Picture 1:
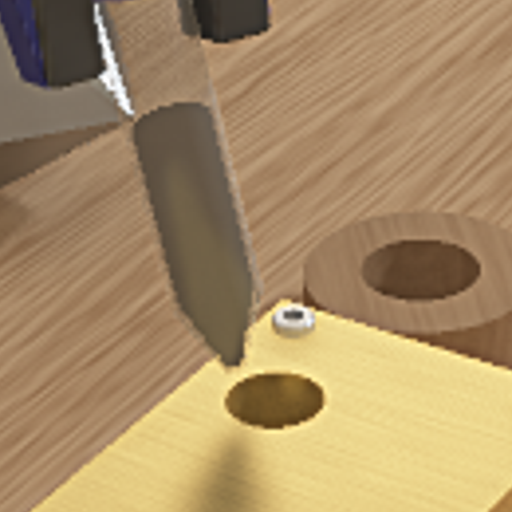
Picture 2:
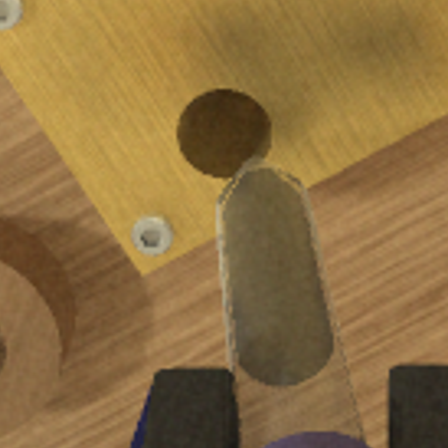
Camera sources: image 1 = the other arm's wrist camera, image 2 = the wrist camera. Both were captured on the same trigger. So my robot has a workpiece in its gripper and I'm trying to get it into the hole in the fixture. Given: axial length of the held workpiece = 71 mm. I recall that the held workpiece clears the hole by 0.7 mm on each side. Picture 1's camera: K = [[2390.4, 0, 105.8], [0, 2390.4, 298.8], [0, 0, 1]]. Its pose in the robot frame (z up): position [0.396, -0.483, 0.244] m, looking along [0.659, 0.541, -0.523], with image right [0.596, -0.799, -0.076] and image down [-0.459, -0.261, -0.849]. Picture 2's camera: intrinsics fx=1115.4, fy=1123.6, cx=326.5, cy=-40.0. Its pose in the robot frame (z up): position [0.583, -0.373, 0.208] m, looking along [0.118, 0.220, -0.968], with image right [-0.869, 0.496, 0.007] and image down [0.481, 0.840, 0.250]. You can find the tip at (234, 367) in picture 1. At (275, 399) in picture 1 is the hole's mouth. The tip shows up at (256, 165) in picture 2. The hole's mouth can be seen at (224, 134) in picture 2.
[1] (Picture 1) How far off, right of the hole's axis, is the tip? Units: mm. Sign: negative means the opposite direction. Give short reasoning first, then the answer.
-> Tip at (234, 367), hole at (275, 399)
Gap along the axis ≈ 5.9 mm
Pushed straight in, it lands at (236, 401)
Its miss has a component of 38.9 px left
Scale that way ≈ 7.03 px/mm
Offset = 38.9 / 7.03 = 5.5 mm
=> -5.5

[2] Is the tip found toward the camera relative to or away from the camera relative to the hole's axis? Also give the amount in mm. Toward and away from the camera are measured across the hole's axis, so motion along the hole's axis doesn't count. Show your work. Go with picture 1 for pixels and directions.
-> Picture 1: tip at (234, 367), hole at (275, 399)
Picture 2: tip at (256, 165), hole at (224, 134)
Let g be the gap along the axis, d the offset away from picture 1's camera, and s the offset to the right in picture 1
s ≈ -5.5 mm
In picture 1 it looks 4.9 mm out along the axis: 0.83 g + 0.56 d + 0.01 s = 4.9
In picture 2 it looks 3.5 mm out along the axis: 0.4 g + 0.89 d - 0.2 s = 3.5
Solving: g = 6.0 mm, d = 0.0 mm
=> 0.0 mm

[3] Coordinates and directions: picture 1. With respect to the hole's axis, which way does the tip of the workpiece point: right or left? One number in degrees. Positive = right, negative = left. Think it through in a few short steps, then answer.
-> Tip at (234, 367)
50 mm back along its center line: (152, 49)
If it were straight, that would be at (215, 46)
The difference has a component of 63.3 px left
At about 7.65 px/mm, that's 63.3 / 7.65 = 8.3 mm
Its back end leans asin(8.3 / 50) = 10° that way, so its tip points right
=> 10

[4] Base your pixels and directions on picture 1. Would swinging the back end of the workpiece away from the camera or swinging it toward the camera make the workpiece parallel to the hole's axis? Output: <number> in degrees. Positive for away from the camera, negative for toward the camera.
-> -2

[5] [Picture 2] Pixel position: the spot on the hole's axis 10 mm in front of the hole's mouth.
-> (218, 162)

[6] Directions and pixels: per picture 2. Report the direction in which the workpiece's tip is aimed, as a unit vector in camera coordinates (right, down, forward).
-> [-0.14, -0.34, 0.93]

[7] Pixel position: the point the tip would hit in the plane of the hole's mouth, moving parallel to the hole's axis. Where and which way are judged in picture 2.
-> (258, 149)

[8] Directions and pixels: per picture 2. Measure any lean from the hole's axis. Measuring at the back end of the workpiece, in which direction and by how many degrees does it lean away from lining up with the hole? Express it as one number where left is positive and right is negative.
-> -9°

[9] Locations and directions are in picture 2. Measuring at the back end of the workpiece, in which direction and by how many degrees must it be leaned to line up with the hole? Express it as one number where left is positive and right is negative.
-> +9°
